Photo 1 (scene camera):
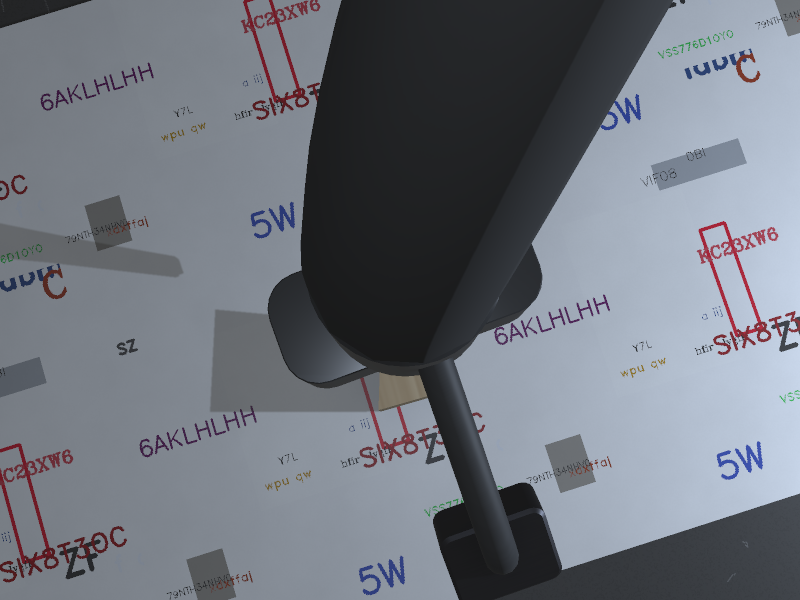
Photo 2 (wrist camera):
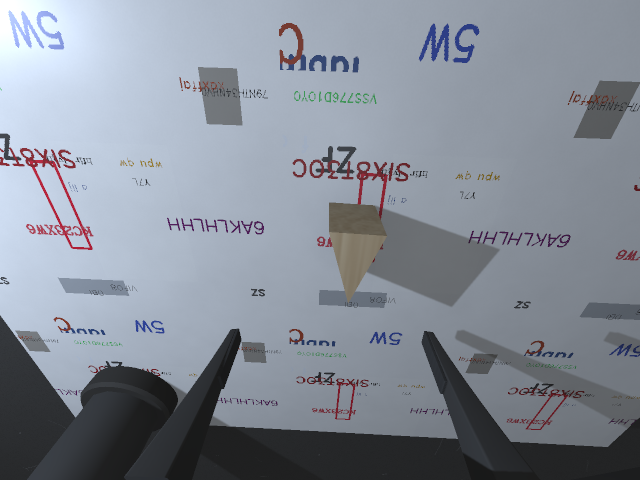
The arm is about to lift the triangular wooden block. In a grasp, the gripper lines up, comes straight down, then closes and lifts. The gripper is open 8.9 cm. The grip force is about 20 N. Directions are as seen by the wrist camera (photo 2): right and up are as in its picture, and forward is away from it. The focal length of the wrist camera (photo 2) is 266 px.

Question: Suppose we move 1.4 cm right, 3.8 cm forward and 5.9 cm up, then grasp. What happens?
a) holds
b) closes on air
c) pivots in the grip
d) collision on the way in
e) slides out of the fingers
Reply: a

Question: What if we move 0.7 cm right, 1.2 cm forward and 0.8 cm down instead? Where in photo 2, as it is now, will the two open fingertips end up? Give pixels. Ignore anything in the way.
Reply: [260, 341] and [427, 343]

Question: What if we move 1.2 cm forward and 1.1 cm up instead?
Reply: [246, 305] and [414, 307]

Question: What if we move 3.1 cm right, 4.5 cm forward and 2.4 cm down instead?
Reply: [307, 346] and [443, 348]

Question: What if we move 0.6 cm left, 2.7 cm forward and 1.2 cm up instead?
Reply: [244, 298] and [395, 299]

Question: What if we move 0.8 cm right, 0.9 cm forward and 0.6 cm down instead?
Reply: [261, 338] and [431, 341]

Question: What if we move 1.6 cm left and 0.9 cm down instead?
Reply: [208, 351] and [389, 354]

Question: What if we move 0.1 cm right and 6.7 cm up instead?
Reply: [242, 198] and [424, 197]

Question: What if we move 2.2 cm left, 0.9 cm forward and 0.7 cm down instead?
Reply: [204, 341] and [373, 344]
